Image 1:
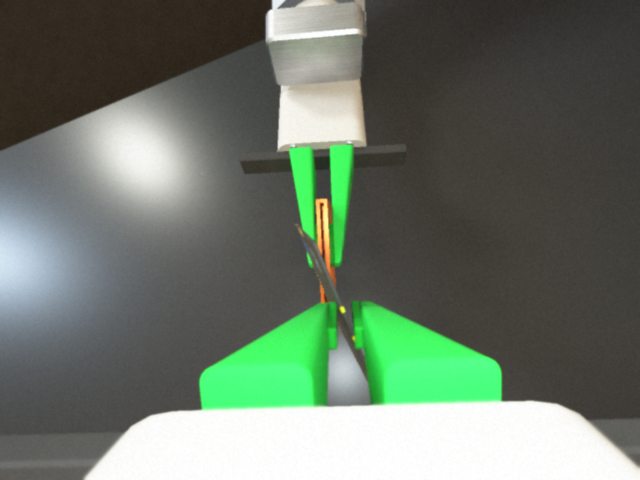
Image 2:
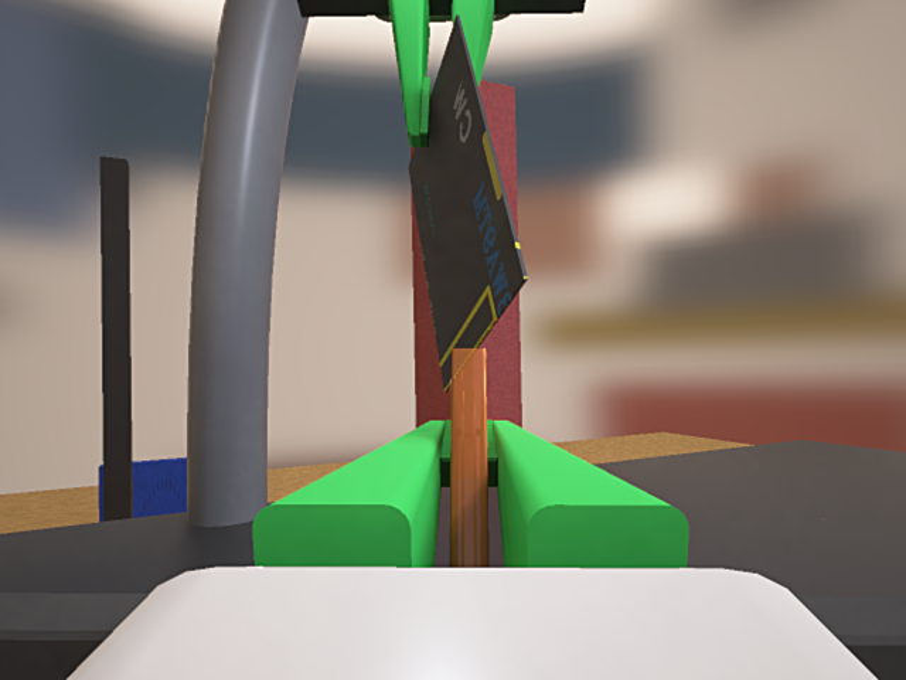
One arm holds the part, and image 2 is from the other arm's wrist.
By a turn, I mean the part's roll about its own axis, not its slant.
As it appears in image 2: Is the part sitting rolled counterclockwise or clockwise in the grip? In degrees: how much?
Clockwise, 20°
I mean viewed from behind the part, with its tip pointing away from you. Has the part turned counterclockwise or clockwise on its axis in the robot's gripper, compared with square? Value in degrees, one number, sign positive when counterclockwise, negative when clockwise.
20
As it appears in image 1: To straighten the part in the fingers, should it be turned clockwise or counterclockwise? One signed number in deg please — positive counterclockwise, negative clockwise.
-20
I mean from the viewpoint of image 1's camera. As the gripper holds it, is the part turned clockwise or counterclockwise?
Counterclockwise
